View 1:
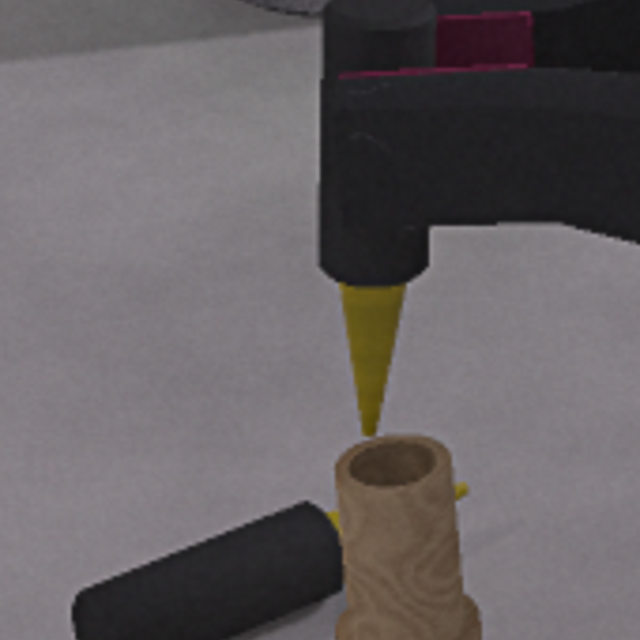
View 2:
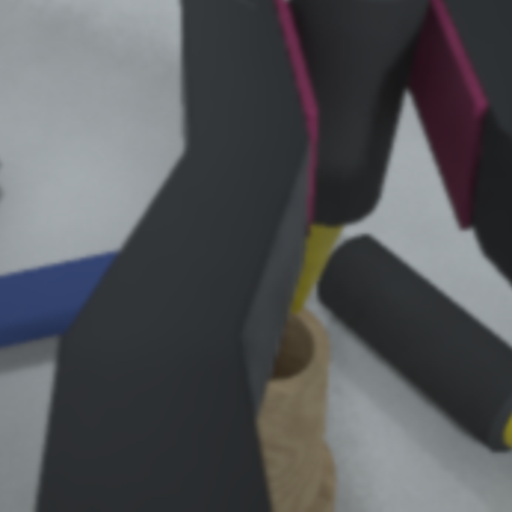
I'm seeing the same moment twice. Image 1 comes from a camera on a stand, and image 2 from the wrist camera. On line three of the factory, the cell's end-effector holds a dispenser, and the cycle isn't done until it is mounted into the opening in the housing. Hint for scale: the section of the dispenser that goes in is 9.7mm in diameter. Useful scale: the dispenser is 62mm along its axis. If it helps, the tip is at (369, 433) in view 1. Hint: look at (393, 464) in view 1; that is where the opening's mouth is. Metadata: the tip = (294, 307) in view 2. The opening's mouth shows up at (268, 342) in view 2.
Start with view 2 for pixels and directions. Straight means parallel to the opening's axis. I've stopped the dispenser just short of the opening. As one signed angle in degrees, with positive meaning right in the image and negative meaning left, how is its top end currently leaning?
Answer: 5°
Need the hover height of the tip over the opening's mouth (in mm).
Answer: 2.7
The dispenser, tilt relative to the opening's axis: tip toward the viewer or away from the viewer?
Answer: away
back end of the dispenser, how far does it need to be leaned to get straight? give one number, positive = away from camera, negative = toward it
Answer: +5°
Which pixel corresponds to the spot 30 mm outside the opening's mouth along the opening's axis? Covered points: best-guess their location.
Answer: (274, 171)
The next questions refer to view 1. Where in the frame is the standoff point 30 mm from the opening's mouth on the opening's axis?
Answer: (374, 268)
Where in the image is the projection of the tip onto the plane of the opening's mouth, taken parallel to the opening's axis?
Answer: (371, 450)
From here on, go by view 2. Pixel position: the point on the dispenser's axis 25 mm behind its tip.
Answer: (320, 180)
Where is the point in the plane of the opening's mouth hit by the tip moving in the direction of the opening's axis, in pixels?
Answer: (294, 321)
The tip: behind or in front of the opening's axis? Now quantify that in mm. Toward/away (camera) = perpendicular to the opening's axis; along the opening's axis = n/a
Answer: 3.9 mm behind
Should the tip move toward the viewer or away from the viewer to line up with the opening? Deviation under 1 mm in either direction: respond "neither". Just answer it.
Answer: toward
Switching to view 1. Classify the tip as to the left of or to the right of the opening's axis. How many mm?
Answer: 2.7 mm left
